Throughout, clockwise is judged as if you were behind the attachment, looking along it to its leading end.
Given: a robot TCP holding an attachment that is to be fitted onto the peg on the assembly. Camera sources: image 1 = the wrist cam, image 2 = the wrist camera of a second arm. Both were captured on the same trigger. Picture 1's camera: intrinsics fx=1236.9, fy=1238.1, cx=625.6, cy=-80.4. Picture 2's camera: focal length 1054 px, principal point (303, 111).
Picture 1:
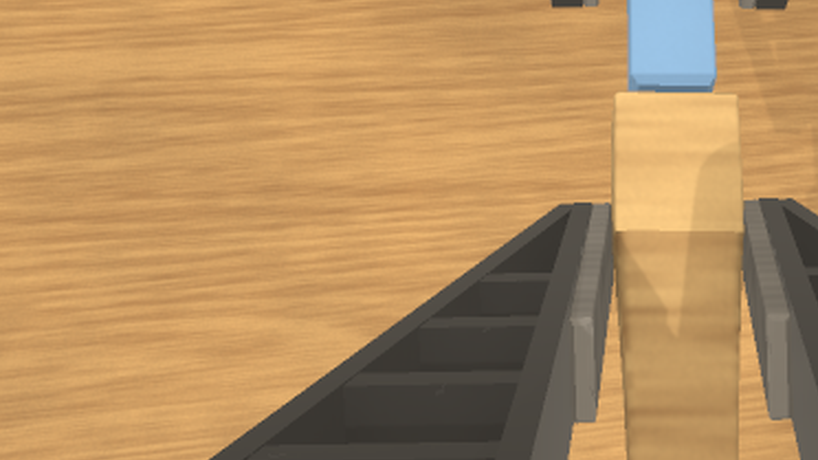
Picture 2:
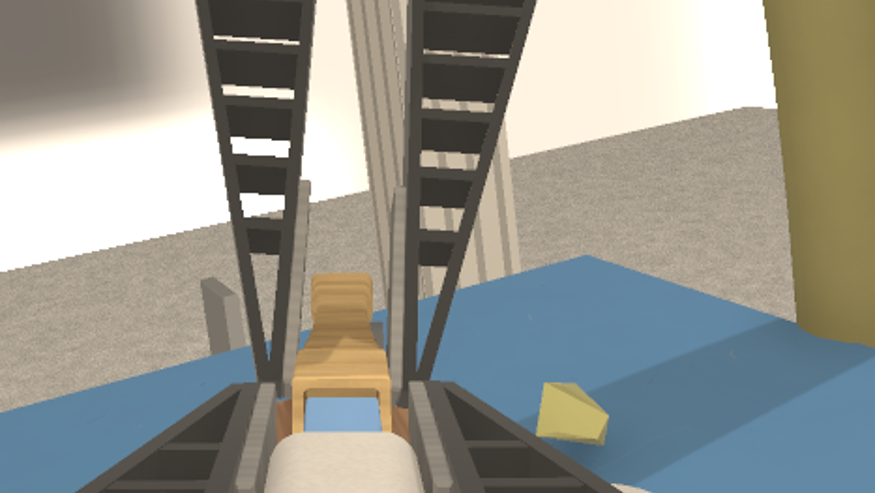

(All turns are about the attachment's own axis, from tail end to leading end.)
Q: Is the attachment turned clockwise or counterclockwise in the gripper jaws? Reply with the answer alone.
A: clockwise
